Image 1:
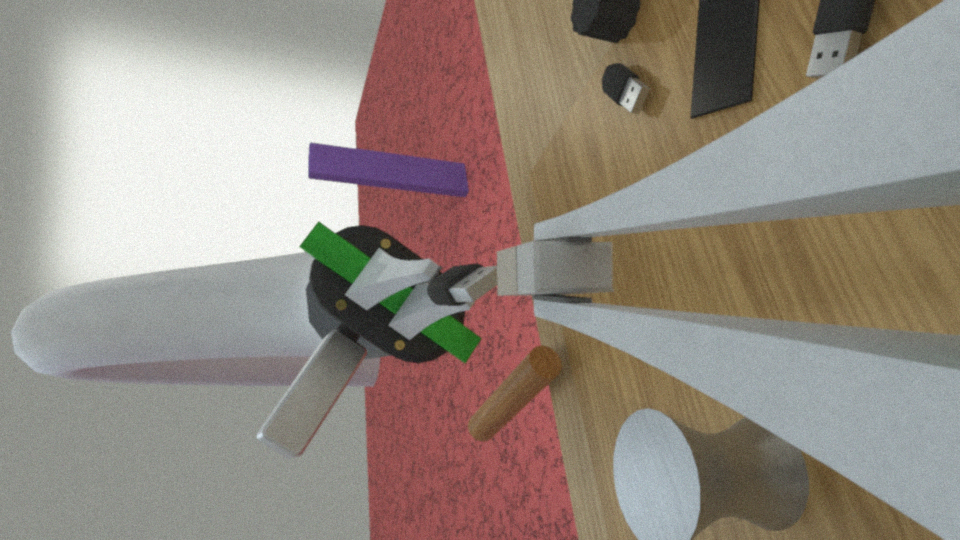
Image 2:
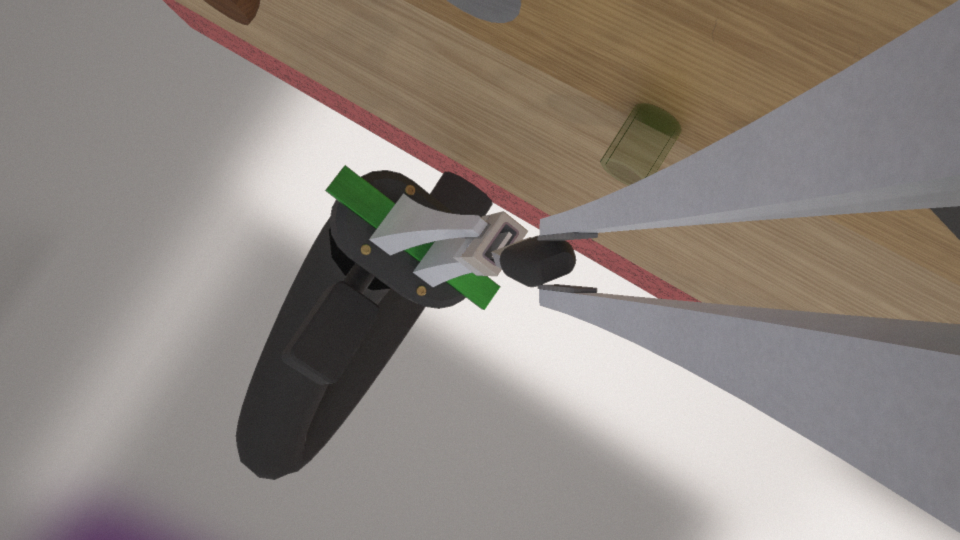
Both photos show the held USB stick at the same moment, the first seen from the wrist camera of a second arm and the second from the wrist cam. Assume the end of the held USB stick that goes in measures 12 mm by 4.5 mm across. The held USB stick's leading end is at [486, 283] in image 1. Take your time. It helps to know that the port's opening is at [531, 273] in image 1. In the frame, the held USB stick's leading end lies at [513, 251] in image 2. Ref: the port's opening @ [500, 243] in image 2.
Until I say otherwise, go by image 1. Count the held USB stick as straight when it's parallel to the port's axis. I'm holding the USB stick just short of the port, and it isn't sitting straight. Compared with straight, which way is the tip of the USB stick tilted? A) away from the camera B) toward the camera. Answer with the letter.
A
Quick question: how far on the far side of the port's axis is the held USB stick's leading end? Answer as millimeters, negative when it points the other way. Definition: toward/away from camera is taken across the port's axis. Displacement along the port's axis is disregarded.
-5
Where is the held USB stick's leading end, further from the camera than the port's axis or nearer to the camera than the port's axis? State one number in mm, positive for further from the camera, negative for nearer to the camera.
-5
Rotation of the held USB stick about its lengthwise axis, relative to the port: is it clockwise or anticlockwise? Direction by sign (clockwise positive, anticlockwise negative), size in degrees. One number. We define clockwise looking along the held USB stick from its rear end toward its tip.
+33
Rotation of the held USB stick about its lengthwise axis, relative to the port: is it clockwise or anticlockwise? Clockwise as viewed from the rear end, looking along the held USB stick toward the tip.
clockwise
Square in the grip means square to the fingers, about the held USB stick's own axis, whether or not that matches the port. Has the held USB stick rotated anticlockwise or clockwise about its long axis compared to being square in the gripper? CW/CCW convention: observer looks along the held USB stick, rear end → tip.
anticlockwise
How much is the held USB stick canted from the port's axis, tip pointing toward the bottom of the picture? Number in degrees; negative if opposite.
+3
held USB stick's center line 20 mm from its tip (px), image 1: [457, 284]
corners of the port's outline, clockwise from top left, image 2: [505, 223], [517, 232], [495, 264], [483, 254]
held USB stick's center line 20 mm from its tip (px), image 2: [536, 260]
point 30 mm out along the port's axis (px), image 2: [537, 240]
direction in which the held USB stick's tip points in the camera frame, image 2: [-0.23, -0.13, 0.96]
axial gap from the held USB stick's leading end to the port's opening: 22 mm
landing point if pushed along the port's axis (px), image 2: [489, 252]
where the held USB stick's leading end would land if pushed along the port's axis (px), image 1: [514, 279]
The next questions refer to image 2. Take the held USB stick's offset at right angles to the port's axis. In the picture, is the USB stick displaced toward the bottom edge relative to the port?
Yes
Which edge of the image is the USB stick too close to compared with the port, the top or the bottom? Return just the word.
bottom
